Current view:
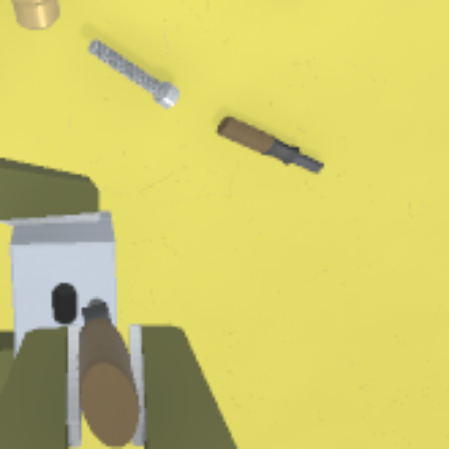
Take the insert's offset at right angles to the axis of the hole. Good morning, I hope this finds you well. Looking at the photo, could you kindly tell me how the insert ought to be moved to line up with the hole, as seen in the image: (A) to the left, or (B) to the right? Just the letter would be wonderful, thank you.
A
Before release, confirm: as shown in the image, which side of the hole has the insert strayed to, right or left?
Right
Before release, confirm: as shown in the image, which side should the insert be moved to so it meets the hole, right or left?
Left
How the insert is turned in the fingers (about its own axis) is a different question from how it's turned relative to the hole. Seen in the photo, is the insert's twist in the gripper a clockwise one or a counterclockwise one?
It's a counterclockwise twist.
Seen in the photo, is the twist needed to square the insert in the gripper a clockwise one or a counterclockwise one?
It's a clockwise twist.
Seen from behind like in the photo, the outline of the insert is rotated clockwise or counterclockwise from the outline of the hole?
counterclockwise
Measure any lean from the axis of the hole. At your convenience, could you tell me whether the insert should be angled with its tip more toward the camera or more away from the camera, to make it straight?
Toward
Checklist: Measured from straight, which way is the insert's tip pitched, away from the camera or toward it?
The tip is pitched 8° away from the camera.
